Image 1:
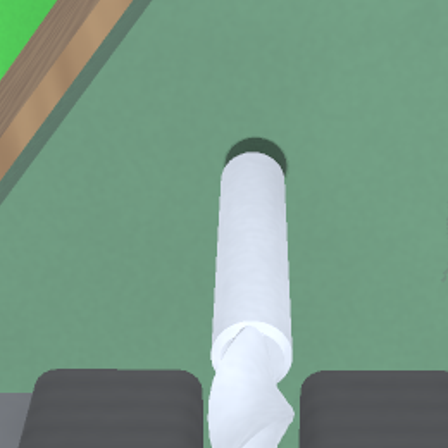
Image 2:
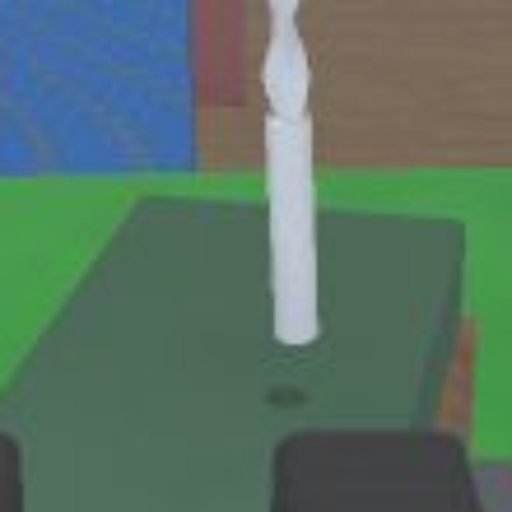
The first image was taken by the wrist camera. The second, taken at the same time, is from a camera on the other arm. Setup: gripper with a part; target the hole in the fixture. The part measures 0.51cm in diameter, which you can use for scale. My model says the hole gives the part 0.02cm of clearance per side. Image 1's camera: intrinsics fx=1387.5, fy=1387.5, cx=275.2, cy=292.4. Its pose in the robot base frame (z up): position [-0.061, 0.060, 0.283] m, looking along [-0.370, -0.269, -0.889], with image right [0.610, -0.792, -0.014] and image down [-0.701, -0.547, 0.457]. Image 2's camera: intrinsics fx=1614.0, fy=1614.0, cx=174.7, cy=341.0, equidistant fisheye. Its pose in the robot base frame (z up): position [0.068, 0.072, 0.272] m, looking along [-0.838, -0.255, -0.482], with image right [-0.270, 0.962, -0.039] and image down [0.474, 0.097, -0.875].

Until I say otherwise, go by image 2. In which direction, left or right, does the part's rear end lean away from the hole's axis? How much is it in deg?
left, 2°
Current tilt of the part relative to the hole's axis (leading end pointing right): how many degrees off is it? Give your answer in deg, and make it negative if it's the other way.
2
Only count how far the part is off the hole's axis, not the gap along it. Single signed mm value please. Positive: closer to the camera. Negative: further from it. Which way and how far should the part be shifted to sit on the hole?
-2.7
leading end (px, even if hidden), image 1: (252, 179)
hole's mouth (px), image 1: (255, 167)
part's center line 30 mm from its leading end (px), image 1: (251, 372)
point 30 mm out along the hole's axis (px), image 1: (243, 332)
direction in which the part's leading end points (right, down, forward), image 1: [-0.01, -0.47, 0.88]
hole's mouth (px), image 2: (287, 395)
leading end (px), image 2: (296, 337)
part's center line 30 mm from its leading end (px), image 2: (287, 100)
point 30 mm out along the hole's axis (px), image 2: (285, 171)
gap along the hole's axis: 0.0097 m
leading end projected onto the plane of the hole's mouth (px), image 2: (296, 406)
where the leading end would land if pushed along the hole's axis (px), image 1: (256, 136)
